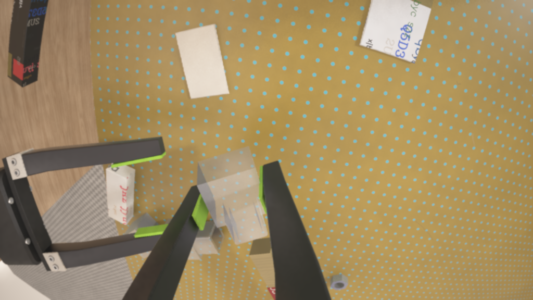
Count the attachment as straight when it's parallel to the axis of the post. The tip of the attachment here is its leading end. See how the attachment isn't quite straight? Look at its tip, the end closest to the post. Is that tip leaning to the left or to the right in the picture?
Left
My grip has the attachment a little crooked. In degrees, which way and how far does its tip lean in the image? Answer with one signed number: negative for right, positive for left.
3.9°
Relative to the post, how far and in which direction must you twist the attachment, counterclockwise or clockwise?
Twist it 19.2° clockwise.
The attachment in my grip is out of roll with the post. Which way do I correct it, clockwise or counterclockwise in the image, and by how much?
Clockwise, by 19.2°.
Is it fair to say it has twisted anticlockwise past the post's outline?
Yes
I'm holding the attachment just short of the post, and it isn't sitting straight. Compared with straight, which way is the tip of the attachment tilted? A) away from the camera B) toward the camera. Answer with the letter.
A
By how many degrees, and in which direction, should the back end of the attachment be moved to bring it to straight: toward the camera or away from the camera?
5.9°, away from the camera
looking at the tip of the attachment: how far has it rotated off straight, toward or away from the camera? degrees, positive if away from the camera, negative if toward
+5.9°
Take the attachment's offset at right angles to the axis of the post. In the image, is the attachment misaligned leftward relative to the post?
Yes
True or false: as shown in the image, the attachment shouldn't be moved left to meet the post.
True
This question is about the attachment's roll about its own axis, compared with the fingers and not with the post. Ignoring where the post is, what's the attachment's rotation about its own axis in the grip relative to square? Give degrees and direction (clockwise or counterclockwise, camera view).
8.2° counterclockwise
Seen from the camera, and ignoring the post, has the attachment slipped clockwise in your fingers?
No
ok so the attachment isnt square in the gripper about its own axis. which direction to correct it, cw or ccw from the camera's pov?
cw
